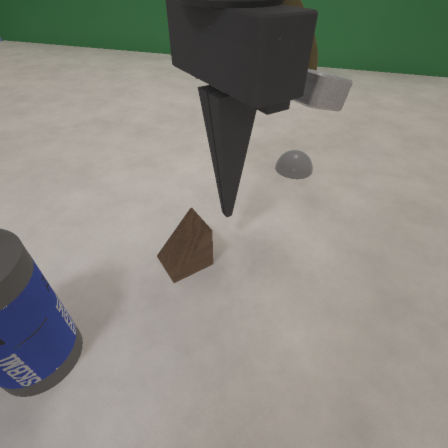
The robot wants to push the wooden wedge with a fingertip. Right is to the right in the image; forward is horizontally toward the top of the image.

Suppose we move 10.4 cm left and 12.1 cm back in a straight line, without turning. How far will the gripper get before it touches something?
About 2.5 cm
